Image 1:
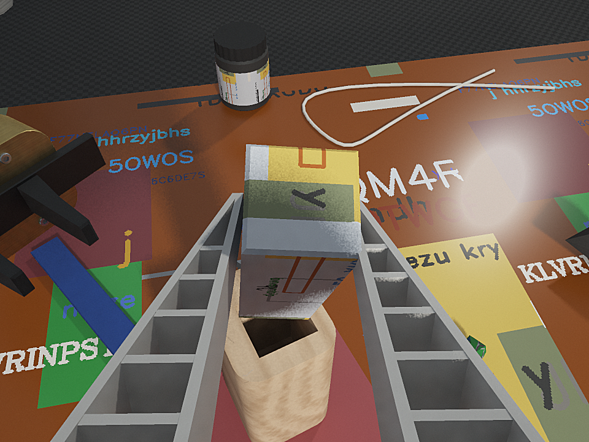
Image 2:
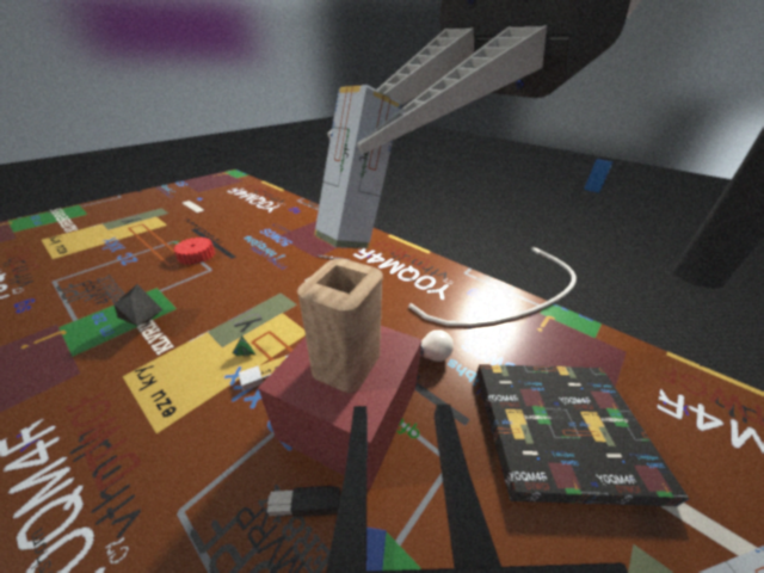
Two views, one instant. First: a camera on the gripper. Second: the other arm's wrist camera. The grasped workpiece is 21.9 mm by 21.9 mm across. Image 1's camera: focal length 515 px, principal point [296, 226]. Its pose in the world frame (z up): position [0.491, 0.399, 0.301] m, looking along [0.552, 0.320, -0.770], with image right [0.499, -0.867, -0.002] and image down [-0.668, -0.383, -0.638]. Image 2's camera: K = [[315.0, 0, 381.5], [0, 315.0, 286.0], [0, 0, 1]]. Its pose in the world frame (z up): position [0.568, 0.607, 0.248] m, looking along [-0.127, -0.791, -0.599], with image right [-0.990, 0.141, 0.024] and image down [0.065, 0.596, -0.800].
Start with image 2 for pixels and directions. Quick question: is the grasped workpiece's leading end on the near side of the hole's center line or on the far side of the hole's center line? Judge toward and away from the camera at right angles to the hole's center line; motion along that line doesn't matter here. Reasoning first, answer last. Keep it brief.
Image 2: bottom at [341, 243], hole at [342, 278]
Image 1: bottom at [274, 284], hole at [275, 318]
Let g be the gap along the axis, d the offset away from image 2's camera, and s the offset to the right in image 2
s ≈ 0.7 mm
In image 2 it looks 19.7 mm out along the axis: 0.82 g + 0.58 d = 19.7
In image 1 it looks 10.6 mm out along the axis: 0.49 g - 0.5 d - 0.71 s = 10.6
Solving: g = 23.5 mm, d = 0.8 mm
Final answer: far side
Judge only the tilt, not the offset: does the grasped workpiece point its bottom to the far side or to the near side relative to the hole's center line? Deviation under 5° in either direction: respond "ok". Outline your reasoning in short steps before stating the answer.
If it were straight, the grasped workpiece would be seen about 61° from end-on
It's seen about 78° from end-on
Its rear end leans 78 - 61 = 17° to the far side, so its bottom points to the near side
Final answer: near side
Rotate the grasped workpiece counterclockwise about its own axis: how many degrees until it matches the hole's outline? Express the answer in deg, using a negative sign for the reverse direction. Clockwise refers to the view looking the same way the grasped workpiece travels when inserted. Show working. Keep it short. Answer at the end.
Across its bottom, its midline runs from [325, 242] to [355, 243]
Matched to the hole, that would run from [331, 244] to [349, 241]
So it's rolled about 26° clockwise
Final answer: 26
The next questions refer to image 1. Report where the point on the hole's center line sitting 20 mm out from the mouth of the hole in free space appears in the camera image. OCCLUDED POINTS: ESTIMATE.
[273, 287]
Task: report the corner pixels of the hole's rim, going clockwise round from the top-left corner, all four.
[233, 306], [289, 282], [318, 330], [259, 358]
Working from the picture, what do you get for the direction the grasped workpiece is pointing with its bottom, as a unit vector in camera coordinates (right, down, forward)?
[-0.11, 0.32, 0.94]
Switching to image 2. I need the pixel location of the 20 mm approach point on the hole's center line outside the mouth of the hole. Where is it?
[340, 249]
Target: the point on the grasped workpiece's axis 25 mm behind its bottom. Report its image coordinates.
[350, 197]
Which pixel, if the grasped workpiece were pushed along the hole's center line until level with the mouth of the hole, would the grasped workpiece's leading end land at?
[343, 277]
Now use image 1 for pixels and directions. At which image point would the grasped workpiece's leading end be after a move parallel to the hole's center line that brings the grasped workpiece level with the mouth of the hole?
[276, 321]
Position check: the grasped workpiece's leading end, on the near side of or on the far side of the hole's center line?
near side
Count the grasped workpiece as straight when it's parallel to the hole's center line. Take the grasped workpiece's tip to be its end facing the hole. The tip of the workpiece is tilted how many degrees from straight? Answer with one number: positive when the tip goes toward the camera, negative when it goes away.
-21°
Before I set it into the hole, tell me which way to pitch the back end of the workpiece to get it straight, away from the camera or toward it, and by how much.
Away from the camera by 21°
